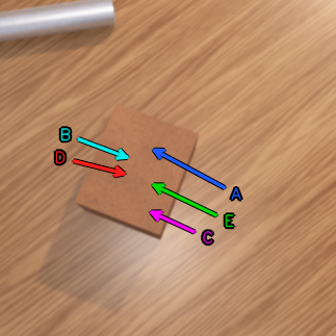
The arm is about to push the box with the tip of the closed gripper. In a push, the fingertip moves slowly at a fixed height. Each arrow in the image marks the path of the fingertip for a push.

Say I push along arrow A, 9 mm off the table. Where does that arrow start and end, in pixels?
From (224, 187) to (154, 150)

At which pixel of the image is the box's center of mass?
(139, 174)

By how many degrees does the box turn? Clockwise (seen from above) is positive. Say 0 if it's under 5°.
-42
